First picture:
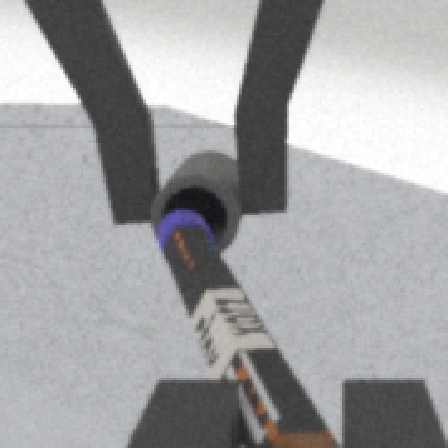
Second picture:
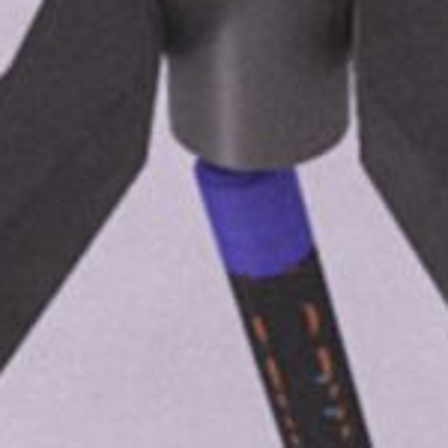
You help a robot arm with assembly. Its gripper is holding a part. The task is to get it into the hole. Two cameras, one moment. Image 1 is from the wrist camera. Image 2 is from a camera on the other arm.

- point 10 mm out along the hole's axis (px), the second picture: [261, 207]
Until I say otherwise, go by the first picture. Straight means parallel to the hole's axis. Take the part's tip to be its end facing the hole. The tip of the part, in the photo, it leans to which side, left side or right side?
left
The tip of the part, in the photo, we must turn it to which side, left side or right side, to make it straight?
right
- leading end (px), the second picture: [239, 151]
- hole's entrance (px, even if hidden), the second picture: [259, 121]
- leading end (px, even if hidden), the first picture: [182, 234]
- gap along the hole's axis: 4.6 mm
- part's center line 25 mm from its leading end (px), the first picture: [197, 263]
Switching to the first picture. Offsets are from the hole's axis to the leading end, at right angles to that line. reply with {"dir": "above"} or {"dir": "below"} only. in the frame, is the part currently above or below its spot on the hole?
{"dir": "below"}
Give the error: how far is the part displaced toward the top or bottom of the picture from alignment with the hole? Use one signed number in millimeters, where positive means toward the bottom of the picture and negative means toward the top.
+2.0 mm
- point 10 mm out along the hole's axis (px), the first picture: [189, 229]
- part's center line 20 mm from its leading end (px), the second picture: [284, 304]
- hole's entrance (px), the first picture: [194, 219]
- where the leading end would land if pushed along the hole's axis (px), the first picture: [184, 229]
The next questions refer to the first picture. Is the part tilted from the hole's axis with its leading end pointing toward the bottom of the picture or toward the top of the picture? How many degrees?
0 degrees
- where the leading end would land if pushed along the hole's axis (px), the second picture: [238, 111]
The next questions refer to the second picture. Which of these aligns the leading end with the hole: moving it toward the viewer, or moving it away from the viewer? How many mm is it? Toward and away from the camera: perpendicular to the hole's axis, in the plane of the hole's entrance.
toward, 1.9 mm
